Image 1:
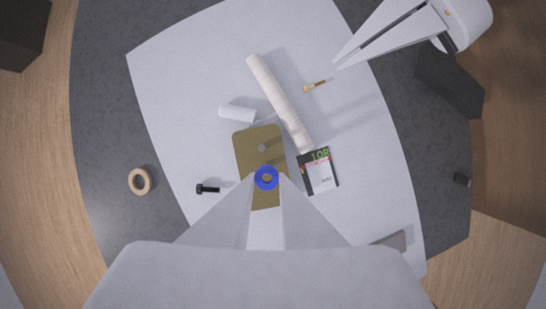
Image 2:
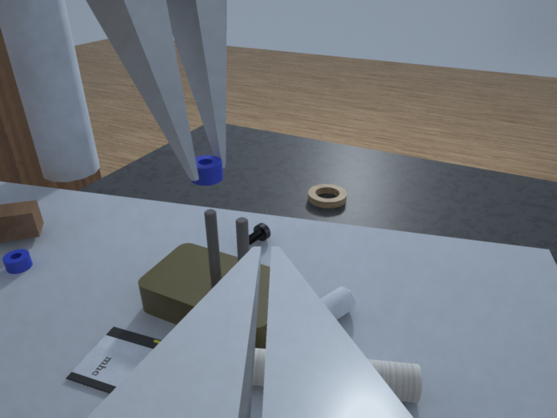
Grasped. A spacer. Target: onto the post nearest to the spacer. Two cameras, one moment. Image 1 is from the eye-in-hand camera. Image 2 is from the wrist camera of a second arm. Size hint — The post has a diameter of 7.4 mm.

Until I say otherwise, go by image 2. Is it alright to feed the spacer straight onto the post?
Yes. It's lined up and straight, so push it straight on.
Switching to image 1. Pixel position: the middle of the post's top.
[267, 171]
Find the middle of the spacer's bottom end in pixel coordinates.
[267, 176]
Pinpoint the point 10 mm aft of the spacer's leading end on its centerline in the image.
[266, 178]
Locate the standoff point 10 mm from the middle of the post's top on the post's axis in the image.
[267, 173]
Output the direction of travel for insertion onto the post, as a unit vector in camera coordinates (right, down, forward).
[-0.02, -0.07, 1.00]
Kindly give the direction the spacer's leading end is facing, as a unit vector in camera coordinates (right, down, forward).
[-0.02, -0.07, 1.00]
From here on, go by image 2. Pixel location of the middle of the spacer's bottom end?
[207, 178]
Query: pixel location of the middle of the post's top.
[210, 211]
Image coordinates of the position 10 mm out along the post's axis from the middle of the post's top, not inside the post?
[208, 196]
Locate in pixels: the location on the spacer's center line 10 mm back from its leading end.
[205, 163]
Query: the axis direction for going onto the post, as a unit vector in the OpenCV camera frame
[0.00, 0.87, 0.50]
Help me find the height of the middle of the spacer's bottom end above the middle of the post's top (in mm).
22.0
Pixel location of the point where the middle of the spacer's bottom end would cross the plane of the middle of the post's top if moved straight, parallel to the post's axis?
[209, 211]
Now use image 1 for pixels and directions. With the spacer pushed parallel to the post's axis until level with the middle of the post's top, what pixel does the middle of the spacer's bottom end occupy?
[267, 172]
